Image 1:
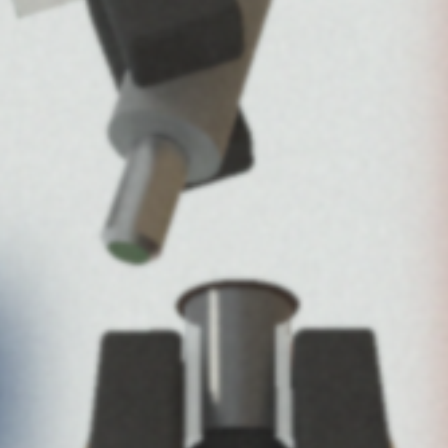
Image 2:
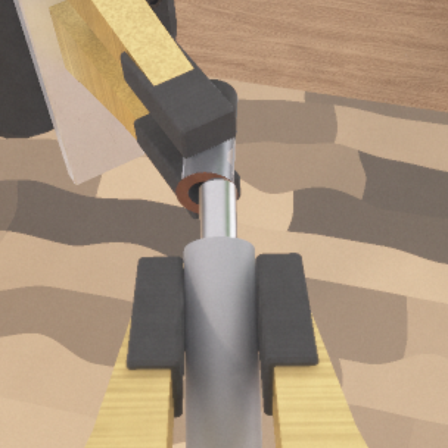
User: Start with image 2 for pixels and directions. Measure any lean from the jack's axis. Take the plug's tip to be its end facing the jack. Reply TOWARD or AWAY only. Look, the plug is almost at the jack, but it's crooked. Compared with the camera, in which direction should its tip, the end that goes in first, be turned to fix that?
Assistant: AWAY
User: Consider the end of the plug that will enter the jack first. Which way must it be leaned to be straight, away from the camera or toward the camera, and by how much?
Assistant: Away from the camera, 15°
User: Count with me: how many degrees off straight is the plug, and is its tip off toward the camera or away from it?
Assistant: 15 degrees, toward the camera.
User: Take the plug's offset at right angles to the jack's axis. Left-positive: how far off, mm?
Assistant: -1.6 mm
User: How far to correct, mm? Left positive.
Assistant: 1.6 mm
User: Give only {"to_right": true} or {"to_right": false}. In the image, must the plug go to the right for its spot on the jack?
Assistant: {"to_right": false}
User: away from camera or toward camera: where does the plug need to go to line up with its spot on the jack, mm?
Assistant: away from camera, 9.5 mm
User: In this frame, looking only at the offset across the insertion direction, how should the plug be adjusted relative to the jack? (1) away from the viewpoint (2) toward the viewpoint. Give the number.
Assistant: 1
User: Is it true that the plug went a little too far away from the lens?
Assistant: No
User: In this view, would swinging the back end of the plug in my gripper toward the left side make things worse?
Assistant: No
